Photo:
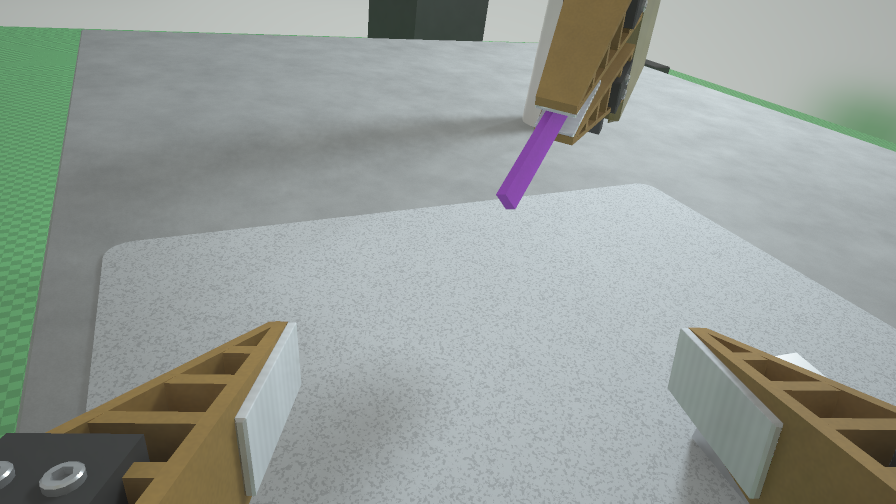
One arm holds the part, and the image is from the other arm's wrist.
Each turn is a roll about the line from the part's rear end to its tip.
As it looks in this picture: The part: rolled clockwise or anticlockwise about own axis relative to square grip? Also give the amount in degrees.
29 degrees anticlockwise
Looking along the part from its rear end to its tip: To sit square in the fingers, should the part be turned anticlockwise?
Yes
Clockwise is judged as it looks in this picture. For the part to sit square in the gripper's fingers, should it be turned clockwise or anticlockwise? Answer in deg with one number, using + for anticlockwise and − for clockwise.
-29
